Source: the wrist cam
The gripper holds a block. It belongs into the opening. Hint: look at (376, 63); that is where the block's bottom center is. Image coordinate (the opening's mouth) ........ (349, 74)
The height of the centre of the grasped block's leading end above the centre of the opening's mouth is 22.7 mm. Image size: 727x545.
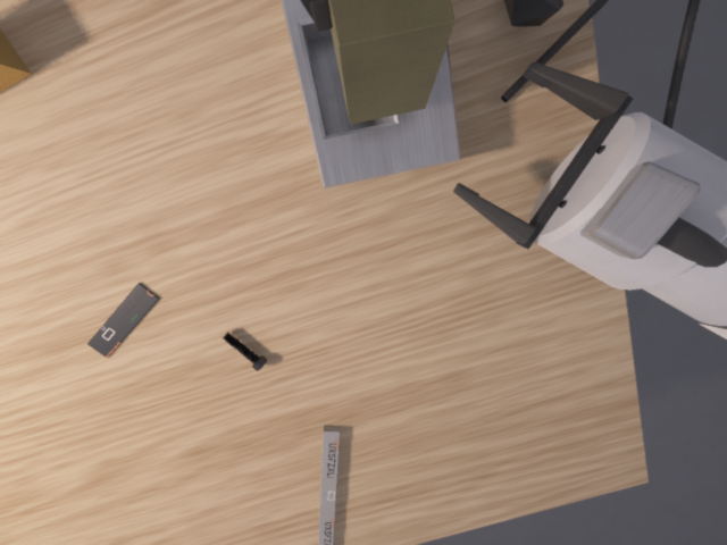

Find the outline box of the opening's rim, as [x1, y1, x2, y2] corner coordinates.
[301, 7, 394, 135]

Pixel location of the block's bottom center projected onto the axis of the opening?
(348, 62)

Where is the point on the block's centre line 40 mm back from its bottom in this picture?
(378, 5)

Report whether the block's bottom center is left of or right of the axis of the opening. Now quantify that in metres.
right, 0.0148 m

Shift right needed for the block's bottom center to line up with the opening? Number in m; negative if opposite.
-0.0148

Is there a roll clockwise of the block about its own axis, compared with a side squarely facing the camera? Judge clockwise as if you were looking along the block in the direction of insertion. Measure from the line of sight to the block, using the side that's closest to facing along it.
no

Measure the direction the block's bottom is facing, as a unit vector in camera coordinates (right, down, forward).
[0.02, -0.01, 1.00]

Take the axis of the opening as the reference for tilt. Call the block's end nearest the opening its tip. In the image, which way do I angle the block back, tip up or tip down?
Tip up

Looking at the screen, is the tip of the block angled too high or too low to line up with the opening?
Too low

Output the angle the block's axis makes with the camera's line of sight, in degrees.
31 degrees

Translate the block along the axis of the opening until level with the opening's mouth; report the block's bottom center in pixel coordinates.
(374, 75)

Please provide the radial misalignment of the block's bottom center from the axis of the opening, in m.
0.0148 m
